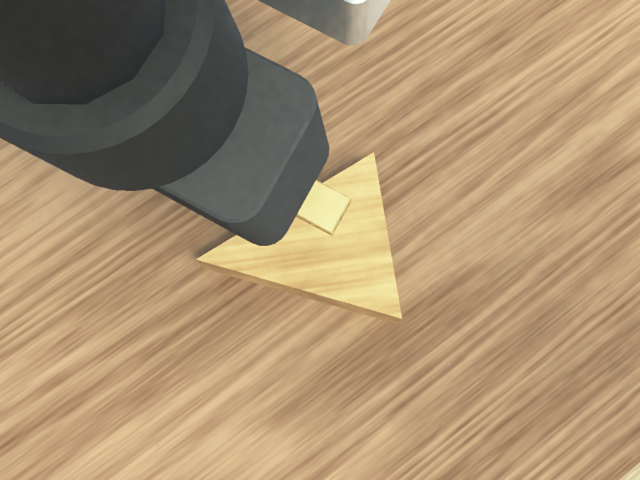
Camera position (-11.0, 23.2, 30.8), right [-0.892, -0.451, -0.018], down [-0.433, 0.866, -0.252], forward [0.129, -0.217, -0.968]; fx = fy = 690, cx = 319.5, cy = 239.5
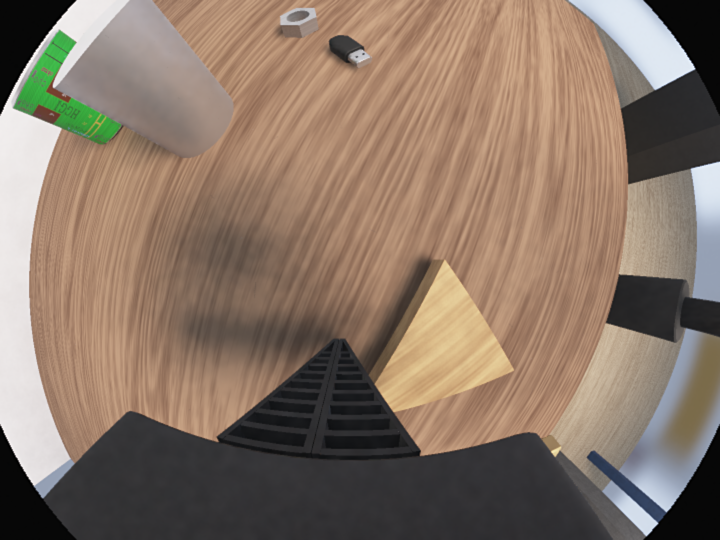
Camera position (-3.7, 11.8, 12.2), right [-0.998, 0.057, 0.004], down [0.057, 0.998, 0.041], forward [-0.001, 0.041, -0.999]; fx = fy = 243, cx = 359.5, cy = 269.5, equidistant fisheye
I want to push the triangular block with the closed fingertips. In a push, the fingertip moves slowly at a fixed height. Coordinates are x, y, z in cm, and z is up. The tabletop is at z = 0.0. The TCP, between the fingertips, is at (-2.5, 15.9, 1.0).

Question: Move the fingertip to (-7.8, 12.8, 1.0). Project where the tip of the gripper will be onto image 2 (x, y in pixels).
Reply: (446, 275)

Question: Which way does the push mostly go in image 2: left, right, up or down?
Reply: right

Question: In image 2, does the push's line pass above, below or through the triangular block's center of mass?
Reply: Above it

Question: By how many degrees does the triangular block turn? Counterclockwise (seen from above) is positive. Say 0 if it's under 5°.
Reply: -17

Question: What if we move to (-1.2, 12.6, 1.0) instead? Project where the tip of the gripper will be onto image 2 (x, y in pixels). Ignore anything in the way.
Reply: (307, 280)

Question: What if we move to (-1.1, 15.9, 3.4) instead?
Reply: (301, 367)
